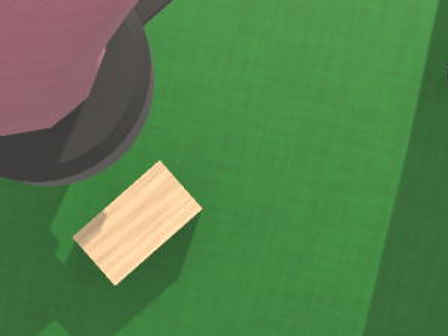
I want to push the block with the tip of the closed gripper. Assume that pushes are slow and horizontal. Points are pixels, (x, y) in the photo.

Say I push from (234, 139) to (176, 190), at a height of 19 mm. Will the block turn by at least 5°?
No.
